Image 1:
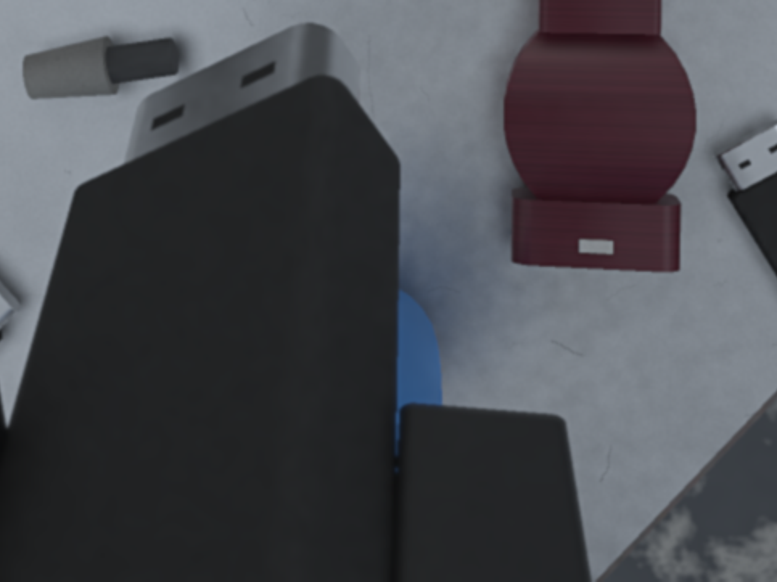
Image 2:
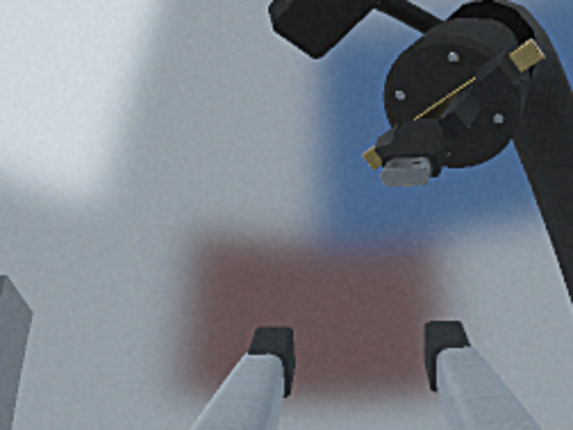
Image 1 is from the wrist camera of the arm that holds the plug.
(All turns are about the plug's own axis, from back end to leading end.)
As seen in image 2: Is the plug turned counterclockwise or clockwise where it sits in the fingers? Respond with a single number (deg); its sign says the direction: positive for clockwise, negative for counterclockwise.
+31
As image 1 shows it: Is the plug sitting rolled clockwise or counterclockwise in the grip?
counterclockwise
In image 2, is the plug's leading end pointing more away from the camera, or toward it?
toward
